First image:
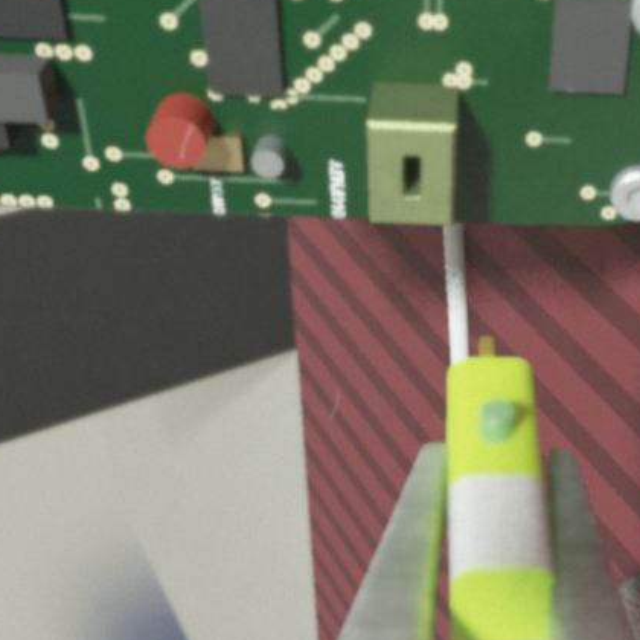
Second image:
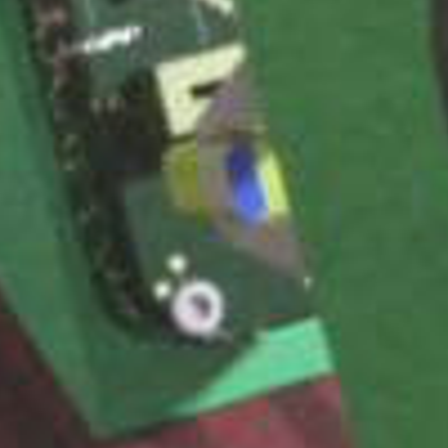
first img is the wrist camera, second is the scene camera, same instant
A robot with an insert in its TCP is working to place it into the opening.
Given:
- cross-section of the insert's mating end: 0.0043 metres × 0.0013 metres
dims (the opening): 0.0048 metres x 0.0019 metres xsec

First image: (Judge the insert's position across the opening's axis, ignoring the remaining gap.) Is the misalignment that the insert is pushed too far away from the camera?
Yes
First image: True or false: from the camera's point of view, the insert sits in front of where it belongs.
False
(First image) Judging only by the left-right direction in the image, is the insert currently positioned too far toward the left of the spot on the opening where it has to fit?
No
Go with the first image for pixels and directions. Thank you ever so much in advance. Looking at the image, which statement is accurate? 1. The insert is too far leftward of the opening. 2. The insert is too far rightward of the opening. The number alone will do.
2
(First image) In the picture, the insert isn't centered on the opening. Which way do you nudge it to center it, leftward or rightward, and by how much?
Leftward, 8.1 mm
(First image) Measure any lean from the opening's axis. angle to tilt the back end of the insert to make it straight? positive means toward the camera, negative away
+2°
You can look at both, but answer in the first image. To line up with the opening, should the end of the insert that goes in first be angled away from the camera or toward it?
away
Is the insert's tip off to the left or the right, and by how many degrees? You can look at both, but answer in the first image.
The left, 3°
